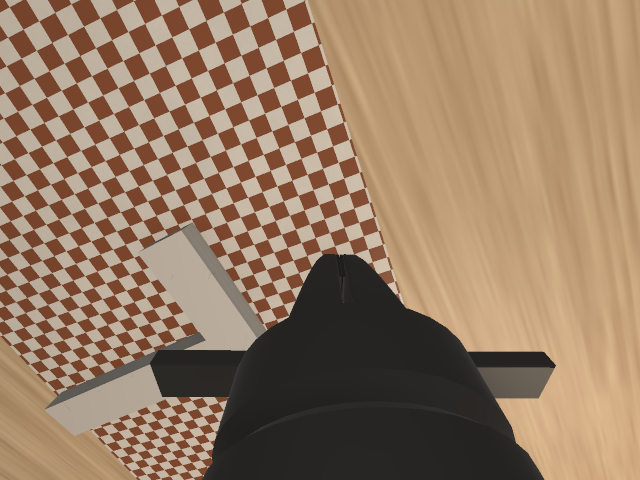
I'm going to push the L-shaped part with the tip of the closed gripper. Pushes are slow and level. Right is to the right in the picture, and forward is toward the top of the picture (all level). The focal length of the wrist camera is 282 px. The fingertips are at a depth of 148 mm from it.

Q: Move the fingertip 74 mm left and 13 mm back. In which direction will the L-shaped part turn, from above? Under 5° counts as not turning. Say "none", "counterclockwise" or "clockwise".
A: counterclockwise

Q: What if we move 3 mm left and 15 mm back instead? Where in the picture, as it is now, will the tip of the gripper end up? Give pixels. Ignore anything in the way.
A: (332, 291)

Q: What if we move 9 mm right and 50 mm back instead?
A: (352, 342)
